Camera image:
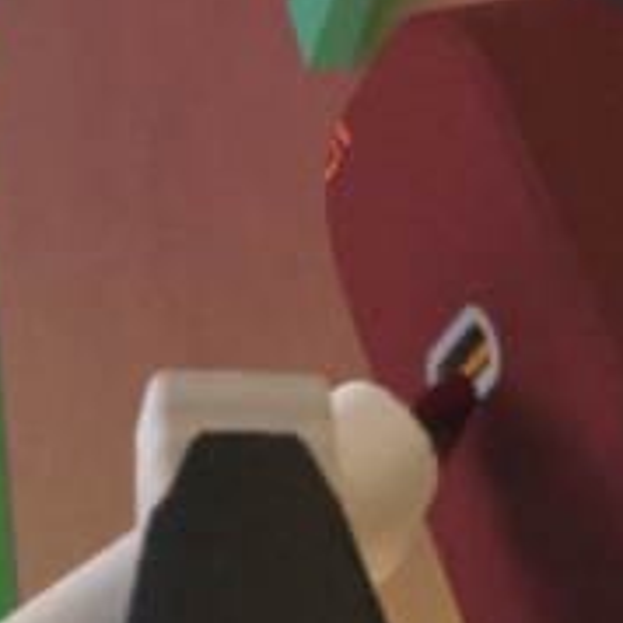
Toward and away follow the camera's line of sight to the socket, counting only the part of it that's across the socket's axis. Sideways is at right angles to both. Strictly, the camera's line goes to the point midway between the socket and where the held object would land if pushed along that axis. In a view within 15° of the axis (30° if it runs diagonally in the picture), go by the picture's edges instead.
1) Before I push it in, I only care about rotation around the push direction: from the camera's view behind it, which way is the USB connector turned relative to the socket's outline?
Counterclockwise
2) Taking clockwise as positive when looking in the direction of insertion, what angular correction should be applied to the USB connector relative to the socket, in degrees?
12.6°
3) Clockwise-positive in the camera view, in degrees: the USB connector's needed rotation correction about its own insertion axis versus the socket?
12.6°
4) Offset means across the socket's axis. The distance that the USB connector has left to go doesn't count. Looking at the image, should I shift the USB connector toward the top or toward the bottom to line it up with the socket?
Shift it toward the top of the image.
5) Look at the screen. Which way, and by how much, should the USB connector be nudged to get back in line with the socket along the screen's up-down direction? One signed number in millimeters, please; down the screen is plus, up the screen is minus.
-2.7 mm
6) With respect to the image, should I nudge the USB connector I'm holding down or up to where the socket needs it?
up
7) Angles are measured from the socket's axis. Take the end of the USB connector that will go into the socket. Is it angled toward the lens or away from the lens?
Away from the lens
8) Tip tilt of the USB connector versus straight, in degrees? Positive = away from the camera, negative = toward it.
+13.6°
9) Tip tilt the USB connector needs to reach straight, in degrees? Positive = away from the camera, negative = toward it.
-13.6°
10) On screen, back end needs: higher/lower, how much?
Higher, 16.5°
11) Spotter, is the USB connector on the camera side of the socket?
Yes
